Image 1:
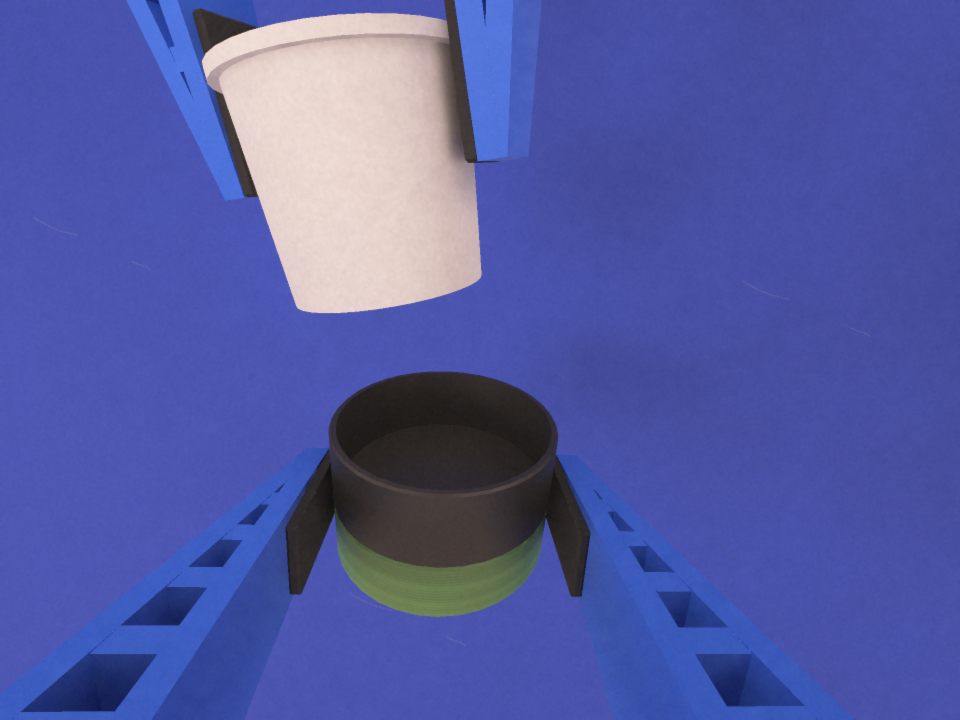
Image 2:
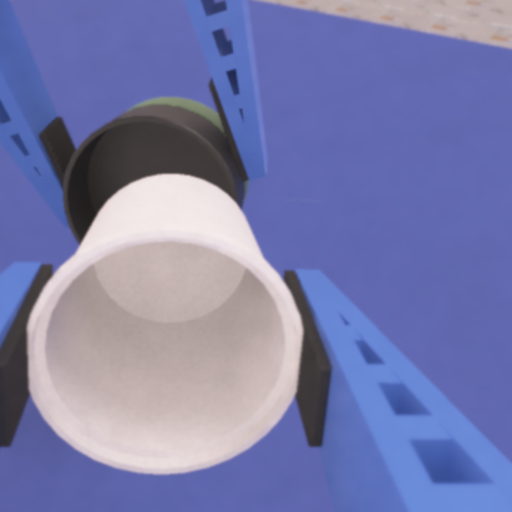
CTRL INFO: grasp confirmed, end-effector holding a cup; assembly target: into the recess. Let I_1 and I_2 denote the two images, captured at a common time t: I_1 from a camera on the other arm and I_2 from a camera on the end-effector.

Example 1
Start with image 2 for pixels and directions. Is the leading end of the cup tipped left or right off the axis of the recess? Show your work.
Leading end at (171, 251)
30 mm back along its center line: (167, 339)
If it were straight, that would be at (126, 335)
The difference has a component of 40.1 px right
At about 6.52 px/mm, that's 40.1 / 6.52 = 6.2 mm
Its back end leans asin(6.2 / 30) = 12° that way, so its leading end points left
Answer: Left
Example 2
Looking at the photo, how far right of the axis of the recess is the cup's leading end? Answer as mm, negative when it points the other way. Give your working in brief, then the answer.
Leading end at (171, 251), recess at (148, 204)
Gap along the axis ≈ 24.9 mm
Pushed straight in, it lands at (194, 208)
Its miss has a component of 46.2 px right
Scale that way ≈ 4.09 px/mm
Offset = 46.2 / 4.09 = 11.3 mm
Answer: 11.3
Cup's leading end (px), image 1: (391, 286)
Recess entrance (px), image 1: (445, 419)
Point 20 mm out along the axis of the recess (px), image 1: (449, 322)
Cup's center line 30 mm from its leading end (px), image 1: (353, 97)
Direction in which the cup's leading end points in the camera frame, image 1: [0.13, 0.93, 0.35]
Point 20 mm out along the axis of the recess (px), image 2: (123, 237)
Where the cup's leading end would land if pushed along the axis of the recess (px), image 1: (392, 408)
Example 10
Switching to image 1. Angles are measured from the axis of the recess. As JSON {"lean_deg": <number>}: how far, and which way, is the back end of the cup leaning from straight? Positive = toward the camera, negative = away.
{"lean_deg": -5}
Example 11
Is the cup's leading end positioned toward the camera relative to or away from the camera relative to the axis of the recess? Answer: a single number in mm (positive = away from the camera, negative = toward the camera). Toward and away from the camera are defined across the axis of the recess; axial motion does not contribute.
4.5
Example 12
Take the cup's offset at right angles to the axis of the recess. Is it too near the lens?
No
